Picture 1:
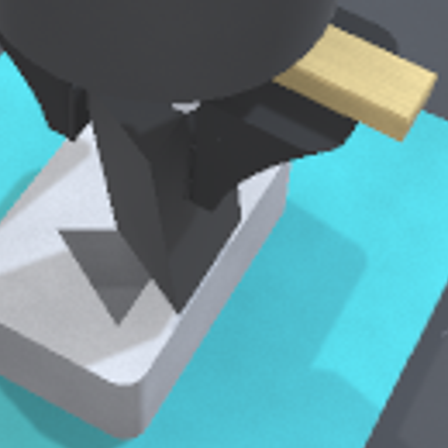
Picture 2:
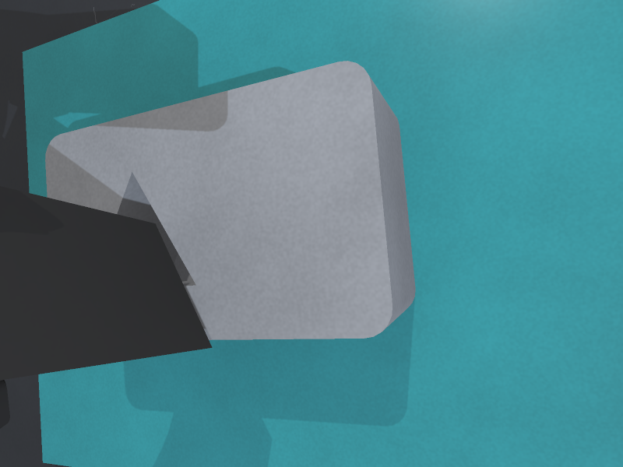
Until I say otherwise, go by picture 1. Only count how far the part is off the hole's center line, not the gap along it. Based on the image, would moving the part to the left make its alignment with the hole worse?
No
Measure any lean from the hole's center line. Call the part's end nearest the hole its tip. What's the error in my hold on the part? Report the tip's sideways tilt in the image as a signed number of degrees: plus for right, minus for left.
7.1°
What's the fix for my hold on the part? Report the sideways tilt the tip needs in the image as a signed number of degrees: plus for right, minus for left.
-7.1°
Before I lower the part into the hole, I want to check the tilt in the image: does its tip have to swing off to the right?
No
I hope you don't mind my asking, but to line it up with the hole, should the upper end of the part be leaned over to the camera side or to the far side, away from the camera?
Camera side
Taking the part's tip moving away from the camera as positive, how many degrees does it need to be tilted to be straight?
3.4°
